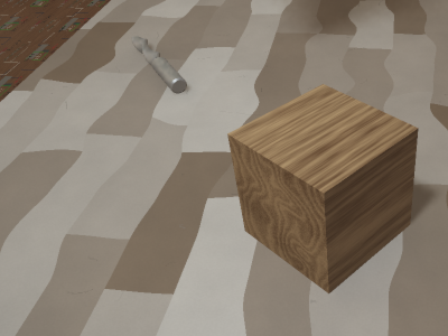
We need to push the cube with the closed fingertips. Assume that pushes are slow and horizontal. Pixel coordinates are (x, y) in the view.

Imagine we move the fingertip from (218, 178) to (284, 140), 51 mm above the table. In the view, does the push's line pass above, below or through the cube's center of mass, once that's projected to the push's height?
Above it

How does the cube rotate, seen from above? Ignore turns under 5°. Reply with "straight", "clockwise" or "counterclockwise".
clockwise
